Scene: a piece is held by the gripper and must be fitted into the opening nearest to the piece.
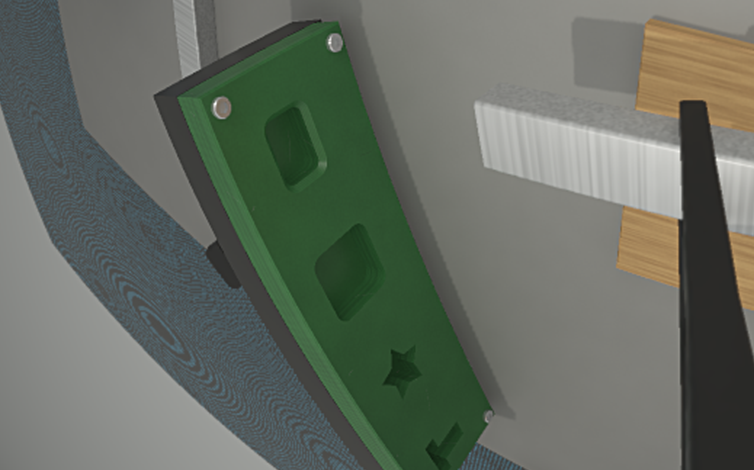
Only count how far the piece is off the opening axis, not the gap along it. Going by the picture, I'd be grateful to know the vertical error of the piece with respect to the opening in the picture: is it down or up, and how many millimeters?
Up, 9.5 mm

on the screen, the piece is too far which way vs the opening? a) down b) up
b

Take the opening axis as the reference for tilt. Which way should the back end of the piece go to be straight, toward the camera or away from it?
Toward the camera, by 2°.

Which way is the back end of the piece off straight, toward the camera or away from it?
Away from the camera, by 2°.

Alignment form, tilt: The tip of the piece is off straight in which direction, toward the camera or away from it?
The tip is off straight by 2° toward the camera.

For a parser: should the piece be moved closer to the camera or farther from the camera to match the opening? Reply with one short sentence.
It should be moved farther from the camera.

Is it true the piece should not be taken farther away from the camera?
No

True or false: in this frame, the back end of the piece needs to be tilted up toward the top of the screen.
True

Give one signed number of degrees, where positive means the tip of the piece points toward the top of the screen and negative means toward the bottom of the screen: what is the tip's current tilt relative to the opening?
10
